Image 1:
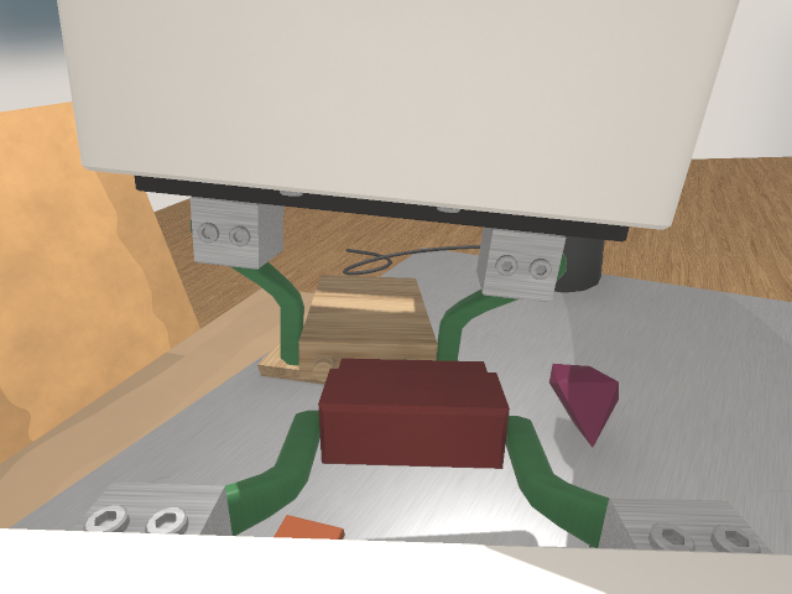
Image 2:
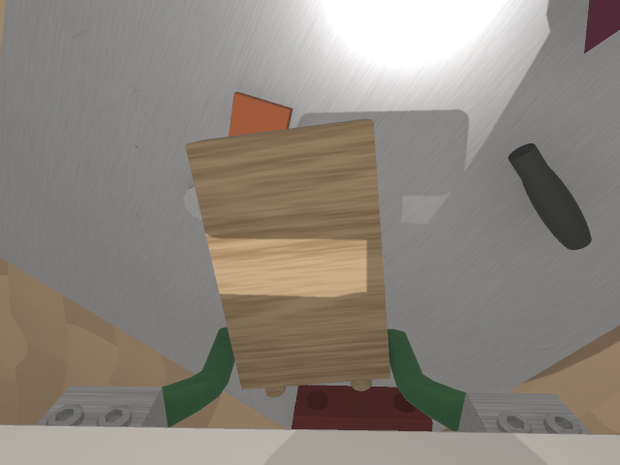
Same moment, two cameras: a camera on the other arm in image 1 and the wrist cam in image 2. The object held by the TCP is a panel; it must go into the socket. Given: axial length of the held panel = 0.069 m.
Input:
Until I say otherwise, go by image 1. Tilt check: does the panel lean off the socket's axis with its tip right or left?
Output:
right
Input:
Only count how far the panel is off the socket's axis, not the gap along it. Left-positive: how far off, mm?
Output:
11.4 mm
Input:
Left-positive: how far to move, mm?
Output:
-11.4 mm
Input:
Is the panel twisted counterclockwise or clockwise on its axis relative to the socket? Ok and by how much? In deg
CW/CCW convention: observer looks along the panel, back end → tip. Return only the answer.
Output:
counterclockwise, 3°
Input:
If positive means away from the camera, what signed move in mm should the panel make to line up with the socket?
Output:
-1.3 mm
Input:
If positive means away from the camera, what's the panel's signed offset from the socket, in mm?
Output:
+1.3 mm
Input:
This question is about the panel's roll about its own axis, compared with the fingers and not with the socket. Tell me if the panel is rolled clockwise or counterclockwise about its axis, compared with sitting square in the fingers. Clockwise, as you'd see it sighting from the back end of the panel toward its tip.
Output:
clockwise
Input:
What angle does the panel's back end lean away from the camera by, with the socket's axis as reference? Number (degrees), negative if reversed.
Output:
0
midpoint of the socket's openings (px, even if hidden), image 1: [412, 380]
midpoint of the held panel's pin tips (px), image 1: [368, 374]
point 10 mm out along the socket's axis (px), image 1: [411, 361]
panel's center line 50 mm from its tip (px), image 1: [368, 306]
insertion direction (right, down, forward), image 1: [-0.03, 0.34, -0.94]
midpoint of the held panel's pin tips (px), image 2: [318, 388]
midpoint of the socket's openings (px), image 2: [360, 401]
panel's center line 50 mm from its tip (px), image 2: [292, 213]
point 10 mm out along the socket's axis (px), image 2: [360, 371]
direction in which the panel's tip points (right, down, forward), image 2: [0.13, 0.94, 0.31]
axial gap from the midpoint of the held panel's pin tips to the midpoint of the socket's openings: 3.5 mm
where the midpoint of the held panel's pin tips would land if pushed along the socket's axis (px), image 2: [318, 398]
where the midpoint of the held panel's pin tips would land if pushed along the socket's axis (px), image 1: [367, 381]
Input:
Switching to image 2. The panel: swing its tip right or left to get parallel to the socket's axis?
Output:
left
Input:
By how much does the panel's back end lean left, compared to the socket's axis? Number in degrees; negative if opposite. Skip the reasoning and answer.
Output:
5
